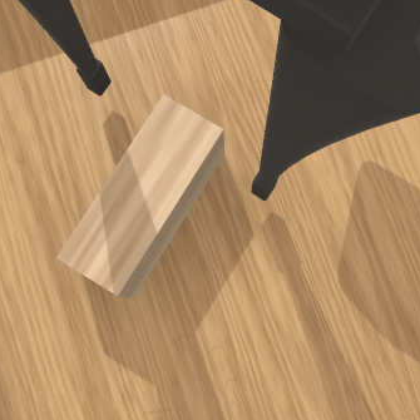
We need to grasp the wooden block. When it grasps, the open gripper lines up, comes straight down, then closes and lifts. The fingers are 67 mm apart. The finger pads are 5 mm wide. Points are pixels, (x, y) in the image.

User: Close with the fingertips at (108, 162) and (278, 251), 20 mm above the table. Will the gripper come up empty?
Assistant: No
